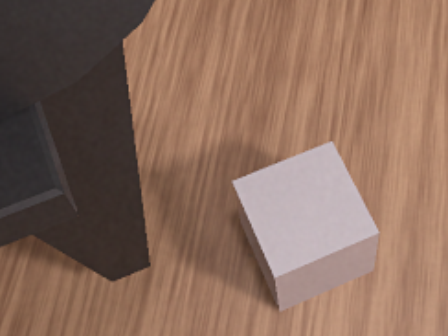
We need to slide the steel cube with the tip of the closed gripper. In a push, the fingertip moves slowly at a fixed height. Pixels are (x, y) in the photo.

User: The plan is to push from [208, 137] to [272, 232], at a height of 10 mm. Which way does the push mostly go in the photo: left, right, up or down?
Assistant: down

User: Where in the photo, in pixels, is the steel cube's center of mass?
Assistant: [305, 227]

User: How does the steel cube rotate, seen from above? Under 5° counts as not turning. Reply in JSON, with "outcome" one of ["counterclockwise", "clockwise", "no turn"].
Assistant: {"outcome": "counterclockwise"}
